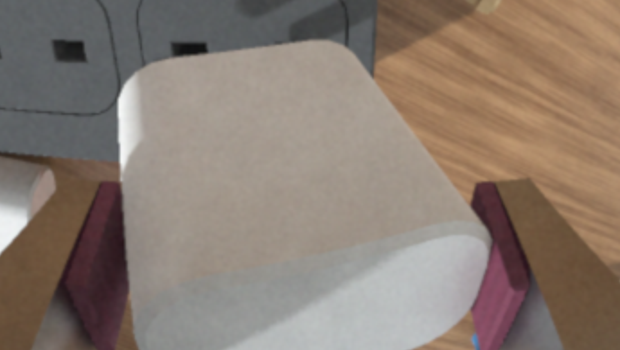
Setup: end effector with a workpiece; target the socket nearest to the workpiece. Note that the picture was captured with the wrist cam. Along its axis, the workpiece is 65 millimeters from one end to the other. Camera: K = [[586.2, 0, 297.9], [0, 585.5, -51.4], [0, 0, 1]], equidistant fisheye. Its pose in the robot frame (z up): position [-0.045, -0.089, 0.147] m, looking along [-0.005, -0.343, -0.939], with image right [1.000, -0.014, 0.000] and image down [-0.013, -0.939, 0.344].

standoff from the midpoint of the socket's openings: 4.9 mm
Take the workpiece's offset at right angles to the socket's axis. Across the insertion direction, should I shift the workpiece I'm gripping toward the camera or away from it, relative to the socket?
I should shift it away from the camera.
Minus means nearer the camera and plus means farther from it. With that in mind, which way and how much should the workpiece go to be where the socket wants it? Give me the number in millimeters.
+1.2 mm
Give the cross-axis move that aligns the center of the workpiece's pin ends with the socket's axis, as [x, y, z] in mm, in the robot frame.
[3.0, -1.9, 0.0]
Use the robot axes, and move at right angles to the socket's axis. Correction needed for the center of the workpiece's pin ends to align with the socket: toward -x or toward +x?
+x
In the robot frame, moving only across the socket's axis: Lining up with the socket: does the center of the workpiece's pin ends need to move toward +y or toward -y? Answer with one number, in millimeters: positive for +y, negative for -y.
-1.9
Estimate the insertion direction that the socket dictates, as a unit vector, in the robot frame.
[0.00, 0.00, -1.00]
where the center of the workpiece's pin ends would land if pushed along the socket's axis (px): (227, 46)
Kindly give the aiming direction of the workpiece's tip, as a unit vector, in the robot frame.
[-0.28, 0.00, -0.96]
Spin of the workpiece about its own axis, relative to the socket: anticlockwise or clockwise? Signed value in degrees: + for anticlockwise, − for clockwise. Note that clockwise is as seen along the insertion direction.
-1
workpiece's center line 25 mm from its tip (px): (251, 132)
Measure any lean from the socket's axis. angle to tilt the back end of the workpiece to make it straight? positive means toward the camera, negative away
-4°
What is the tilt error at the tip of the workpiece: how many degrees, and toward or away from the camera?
4° away from the camera
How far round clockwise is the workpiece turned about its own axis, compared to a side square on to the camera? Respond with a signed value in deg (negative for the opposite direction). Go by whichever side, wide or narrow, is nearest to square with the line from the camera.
13
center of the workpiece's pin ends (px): (225, 58)
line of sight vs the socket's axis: 31°
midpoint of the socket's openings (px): (242, 54)
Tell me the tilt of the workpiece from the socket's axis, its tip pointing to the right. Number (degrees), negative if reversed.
-16
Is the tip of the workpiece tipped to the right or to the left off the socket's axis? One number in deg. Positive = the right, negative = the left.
-16
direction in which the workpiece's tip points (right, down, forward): [-0.28, -0.32, 0.90]
